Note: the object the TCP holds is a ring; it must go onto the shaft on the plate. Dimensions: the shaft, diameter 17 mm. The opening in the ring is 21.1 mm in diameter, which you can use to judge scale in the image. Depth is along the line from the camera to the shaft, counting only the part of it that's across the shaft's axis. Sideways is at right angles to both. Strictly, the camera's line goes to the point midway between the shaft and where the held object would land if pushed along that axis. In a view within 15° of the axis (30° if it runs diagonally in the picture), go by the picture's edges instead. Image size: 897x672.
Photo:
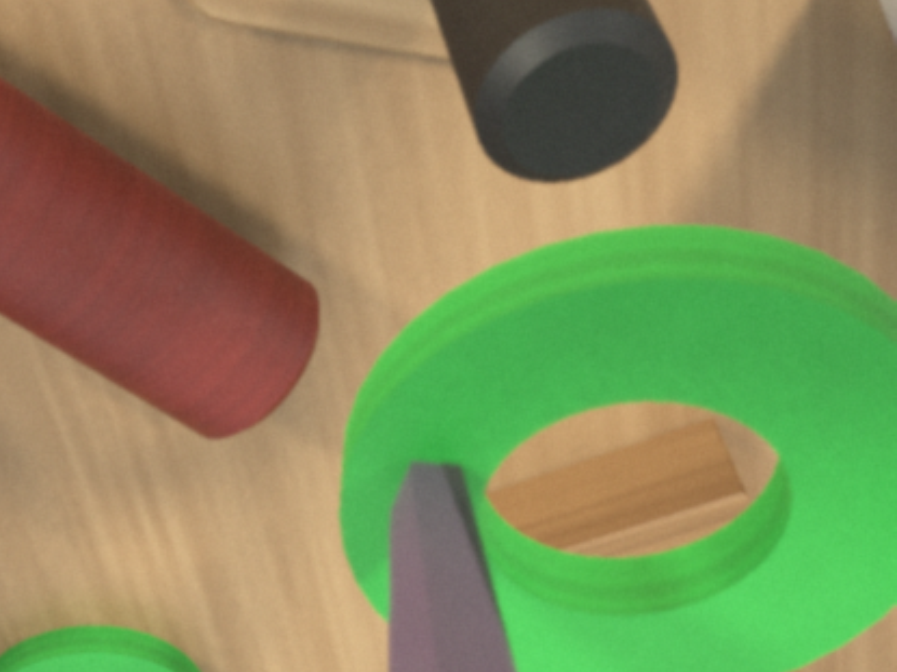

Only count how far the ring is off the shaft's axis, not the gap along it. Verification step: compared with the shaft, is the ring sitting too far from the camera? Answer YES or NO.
YES

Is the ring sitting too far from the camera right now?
Yes

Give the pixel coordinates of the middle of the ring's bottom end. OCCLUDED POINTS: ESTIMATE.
x=624, y=456

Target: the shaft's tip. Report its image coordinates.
x=579, y=111

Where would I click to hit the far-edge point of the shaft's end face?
x=601, y=167

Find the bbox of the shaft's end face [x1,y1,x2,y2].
[501, 42, 659, 176]

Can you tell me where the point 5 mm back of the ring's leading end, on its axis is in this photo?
x=629, y=499

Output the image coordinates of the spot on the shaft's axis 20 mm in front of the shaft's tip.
x=635, y=239

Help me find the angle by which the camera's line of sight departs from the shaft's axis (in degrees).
34 degrees

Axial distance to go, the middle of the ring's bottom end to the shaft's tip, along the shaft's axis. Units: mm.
36.6 mm

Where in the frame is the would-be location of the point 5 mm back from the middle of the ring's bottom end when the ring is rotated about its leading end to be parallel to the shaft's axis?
x=640, y=500

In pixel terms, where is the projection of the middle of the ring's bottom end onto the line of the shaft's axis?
x=689, y=367

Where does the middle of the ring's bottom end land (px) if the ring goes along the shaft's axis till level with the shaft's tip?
x=529, y=197

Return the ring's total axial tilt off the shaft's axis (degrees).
9 degrees
